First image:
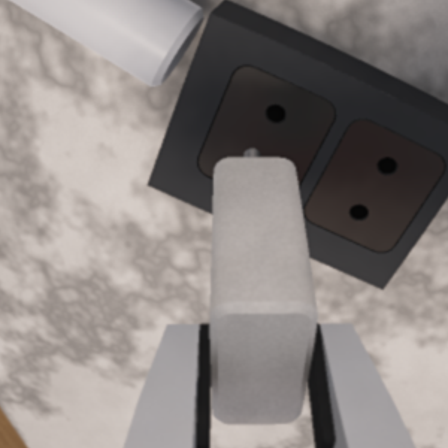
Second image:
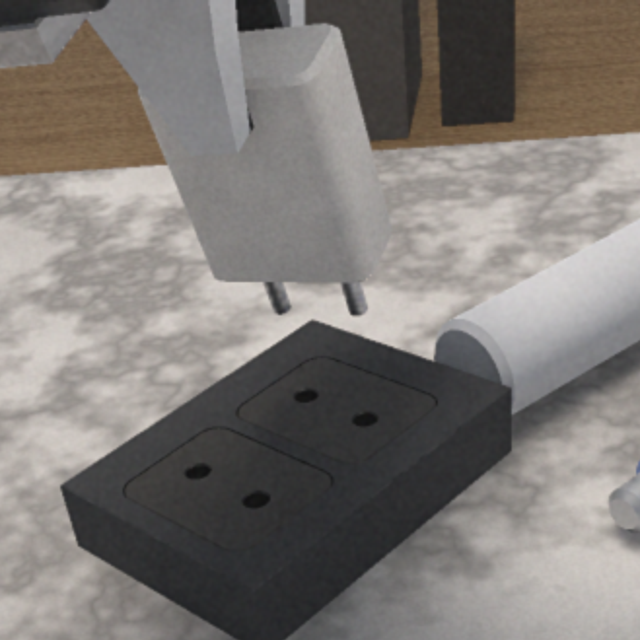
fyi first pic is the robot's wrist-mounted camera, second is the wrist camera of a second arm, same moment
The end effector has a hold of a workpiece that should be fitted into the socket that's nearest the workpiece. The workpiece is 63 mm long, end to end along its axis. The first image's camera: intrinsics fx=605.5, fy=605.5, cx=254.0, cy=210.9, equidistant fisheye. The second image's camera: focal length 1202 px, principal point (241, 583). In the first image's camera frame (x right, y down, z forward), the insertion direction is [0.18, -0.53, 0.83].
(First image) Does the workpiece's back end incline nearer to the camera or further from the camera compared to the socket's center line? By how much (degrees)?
further, 1.1°
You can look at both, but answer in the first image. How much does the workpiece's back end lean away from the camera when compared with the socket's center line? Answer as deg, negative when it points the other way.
1.1
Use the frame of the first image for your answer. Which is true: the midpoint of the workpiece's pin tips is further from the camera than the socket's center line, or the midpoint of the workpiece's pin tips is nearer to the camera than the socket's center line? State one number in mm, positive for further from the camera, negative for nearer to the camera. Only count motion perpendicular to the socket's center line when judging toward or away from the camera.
0
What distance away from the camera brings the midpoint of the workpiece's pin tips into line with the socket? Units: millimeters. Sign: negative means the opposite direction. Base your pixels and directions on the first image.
0
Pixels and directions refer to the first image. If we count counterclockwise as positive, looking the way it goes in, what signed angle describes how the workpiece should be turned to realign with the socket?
-19.7°
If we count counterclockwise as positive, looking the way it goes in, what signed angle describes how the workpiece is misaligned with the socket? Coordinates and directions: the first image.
19.7°
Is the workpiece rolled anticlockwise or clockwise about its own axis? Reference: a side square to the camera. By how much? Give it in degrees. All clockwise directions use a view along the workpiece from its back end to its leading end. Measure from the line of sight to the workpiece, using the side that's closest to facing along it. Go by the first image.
clockwise, 4.1°
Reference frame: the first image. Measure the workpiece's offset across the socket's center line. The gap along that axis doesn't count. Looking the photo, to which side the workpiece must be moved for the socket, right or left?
Left
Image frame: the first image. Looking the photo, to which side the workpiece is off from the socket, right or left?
Right
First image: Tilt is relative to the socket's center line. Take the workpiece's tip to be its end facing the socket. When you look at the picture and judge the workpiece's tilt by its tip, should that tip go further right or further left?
The tip should go further right.
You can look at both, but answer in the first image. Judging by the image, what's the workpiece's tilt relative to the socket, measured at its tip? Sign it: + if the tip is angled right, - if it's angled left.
-13.5°
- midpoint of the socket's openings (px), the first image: (263, 139)
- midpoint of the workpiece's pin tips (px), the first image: (250, 184)
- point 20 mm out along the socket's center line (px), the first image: (251, 170)
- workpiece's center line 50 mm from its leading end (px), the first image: (258, 326)
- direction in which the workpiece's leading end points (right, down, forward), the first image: [-0.03, -0.61, 0.79]
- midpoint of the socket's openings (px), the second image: (335, 406)
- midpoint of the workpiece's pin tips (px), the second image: (320, 310)
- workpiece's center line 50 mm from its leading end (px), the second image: (254, 114)
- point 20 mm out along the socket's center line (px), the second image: (326, 334)
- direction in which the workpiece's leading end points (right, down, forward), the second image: [0.31, 0.60, 0.74]
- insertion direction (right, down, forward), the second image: [0.14, 0.75, 0.65]
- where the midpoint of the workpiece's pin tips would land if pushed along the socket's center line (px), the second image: (331, 409)
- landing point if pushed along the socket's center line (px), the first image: (267, 141)
